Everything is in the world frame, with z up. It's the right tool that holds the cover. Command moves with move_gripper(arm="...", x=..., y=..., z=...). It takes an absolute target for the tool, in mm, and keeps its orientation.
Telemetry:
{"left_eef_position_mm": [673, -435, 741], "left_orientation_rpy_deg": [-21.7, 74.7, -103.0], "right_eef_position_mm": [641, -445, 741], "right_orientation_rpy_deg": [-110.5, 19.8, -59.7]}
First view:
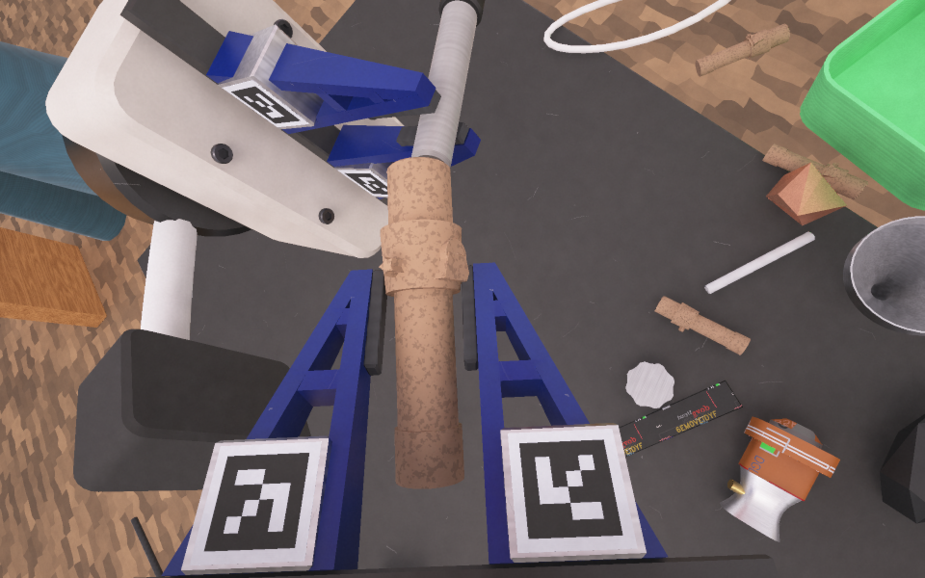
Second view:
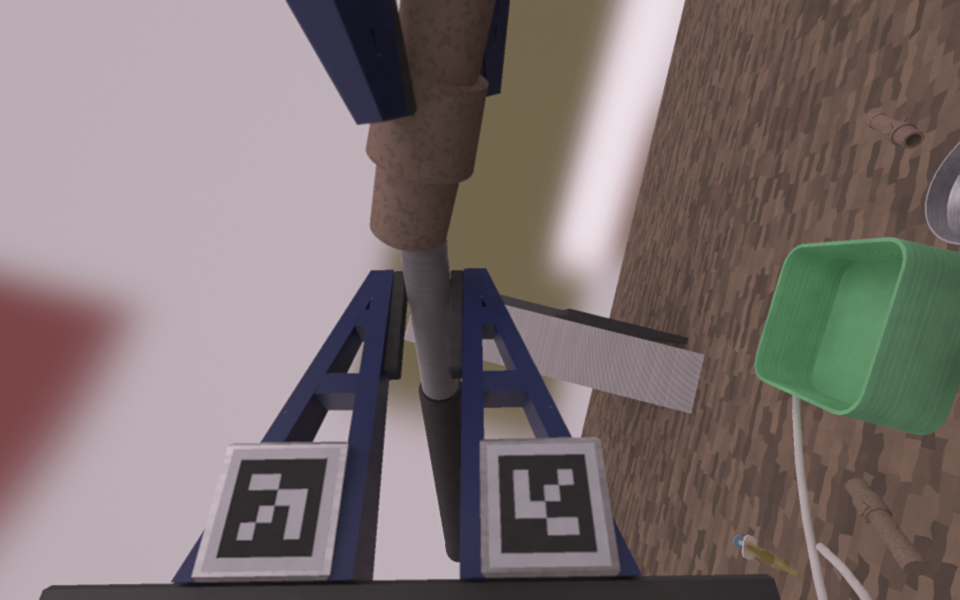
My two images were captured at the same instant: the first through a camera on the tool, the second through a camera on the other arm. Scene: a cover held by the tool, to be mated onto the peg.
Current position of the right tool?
[641, -445, 741]

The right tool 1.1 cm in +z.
move_gripper(arm="right", x=641, y=-445, z=752)
